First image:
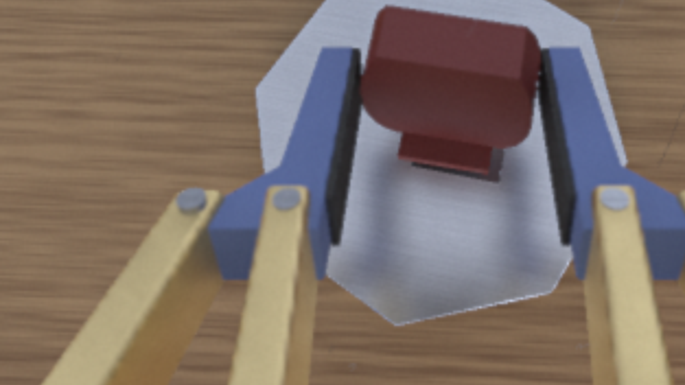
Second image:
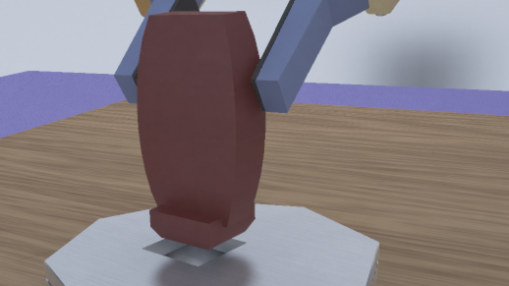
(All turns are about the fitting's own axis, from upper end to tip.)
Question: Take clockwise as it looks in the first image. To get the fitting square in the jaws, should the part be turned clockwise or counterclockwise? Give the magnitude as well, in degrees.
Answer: counterclockwise, 9 degrees
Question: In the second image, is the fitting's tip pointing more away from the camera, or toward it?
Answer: away
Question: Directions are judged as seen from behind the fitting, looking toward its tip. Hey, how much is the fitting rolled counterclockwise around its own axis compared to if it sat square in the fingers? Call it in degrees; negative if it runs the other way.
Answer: -9
